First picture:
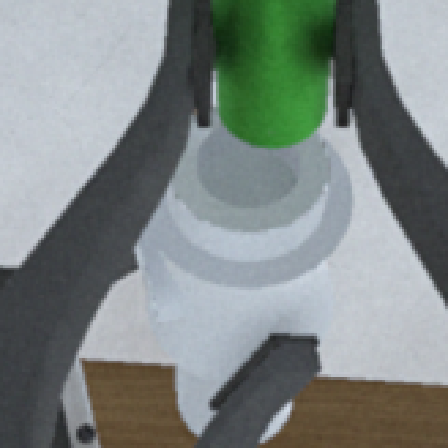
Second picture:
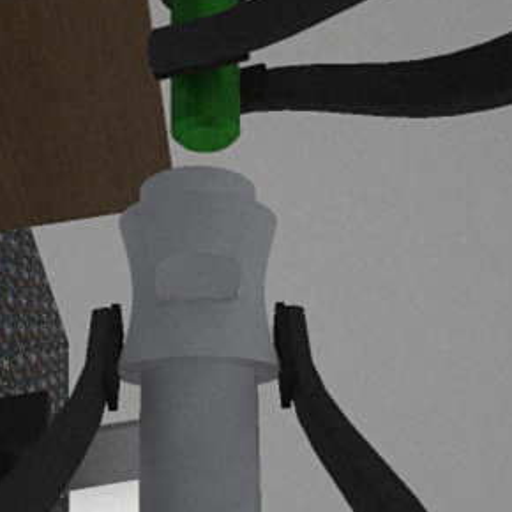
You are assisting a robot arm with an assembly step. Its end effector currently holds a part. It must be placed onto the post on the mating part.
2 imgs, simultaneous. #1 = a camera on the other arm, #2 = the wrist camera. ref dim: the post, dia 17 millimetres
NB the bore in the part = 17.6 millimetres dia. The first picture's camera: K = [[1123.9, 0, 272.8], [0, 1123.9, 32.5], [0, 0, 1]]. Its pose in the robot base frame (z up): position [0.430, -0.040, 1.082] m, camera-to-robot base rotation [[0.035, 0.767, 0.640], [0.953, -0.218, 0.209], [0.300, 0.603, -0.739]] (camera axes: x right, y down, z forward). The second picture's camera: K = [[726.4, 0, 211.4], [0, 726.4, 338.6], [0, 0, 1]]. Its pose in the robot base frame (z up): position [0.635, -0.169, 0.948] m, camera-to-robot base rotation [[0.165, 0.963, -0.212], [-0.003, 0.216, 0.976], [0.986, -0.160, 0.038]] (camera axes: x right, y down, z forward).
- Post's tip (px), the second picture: (205, 140)
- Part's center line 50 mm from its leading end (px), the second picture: (199, 404)
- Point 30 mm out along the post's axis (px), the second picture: (207, 257)
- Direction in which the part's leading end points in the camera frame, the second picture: [-0.01, -0.97, 0.26]
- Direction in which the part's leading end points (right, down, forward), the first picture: [0.05, -0.67, -0.74]
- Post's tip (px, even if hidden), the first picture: (272, 111)
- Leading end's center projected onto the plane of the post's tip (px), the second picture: (197, 133)
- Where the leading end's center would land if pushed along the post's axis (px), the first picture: (247, 106)
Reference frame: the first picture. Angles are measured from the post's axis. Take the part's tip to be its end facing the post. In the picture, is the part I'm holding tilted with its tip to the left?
No
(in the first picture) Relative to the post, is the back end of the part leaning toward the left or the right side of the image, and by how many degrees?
Toward the left side, 2 degrees
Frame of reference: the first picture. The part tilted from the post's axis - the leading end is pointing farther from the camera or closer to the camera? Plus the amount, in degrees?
0°
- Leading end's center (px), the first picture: (248, 163)
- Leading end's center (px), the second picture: (197, 192)
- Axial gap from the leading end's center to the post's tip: 15.1 mm
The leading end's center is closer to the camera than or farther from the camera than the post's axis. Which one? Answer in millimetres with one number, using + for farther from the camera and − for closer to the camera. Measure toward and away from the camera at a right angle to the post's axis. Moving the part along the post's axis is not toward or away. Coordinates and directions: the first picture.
1.0
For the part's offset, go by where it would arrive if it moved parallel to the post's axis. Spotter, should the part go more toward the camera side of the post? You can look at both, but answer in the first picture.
Yes
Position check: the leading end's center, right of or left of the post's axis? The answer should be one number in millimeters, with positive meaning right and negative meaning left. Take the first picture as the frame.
-3.8
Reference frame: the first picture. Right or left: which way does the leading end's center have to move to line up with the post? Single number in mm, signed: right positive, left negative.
3.8
